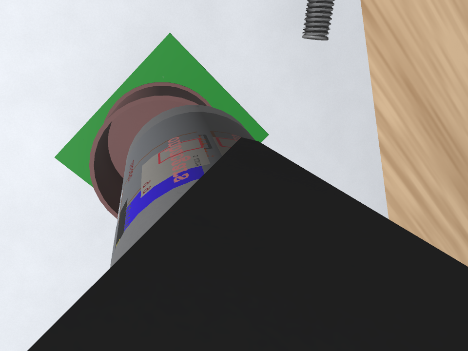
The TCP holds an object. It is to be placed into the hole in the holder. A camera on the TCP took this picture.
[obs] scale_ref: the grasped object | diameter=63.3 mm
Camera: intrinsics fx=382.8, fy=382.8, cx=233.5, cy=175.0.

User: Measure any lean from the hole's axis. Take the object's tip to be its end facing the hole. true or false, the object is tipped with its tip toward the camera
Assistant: true

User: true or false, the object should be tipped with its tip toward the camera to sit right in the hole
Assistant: false

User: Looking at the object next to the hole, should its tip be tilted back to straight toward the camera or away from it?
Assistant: Its tip should be tilted back away from the camera.

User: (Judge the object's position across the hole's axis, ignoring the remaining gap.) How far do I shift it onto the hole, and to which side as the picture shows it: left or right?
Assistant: 13.6 mm to the left

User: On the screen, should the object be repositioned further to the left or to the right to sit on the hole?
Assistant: It should be repositioned further to the left.
